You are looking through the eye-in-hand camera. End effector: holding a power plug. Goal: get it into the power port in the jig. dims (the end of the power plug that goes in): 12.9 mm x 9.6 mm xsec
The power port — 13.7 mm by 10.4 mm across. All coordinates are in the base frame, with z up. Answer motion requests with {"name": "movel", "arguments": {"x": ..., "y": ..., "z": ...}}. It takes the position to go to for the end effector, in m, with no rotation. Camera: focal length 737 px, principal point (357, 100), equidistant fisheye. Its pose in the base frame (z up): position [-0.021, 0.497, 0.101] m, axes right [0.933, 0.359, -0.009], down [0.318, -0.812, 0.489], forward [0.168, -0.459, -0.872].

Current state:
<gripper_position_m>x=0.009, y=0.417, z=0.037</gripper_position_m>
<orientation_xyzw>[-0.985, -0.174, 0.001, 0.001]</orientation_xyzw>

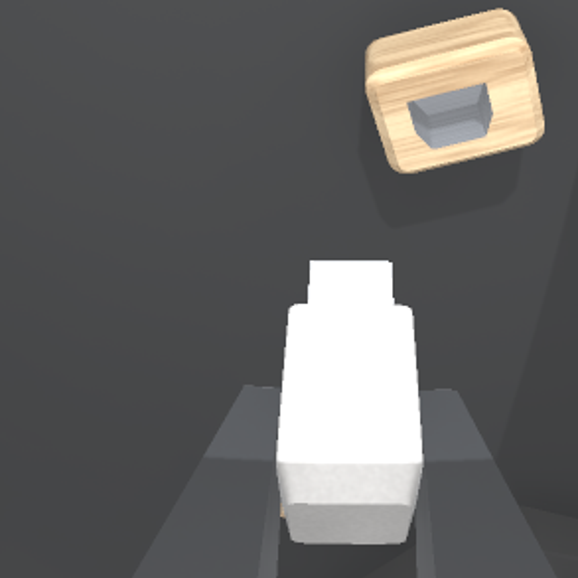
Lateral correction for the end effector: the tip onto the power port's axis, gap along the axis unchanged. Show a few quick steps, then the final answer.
Now at x=0.009, y=0.417, z=0.037
Move by x=0.009, y=0.025, z=0.000
x: 0.009 + 0.009 = 0.018
y: 0.417 + 0.025 = 0.442
z: 0.037 + 0.000 = 0.037
So: {"name": "movel", "arguments": {"x": 0.018, "y": 0.442, "z": 0.037}}
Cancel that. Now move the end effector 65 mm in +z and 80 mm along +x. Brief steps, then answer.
Now at x=0.009, y=0.417, z=0.037
Move by x=0.080, y=0.000, z=0.065
x: 0.009 + 0.080 = 0.089
y: 0.417 + 0.000 = 0.417
z: 0.037 + 0.065 = 0.102
So: {"name": "movel", "arguments": {"x": 0.089, "y": 0.417, "z": 0.102}}
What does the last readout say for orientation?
[-0.985, -0.174, 0.001, 0.001]
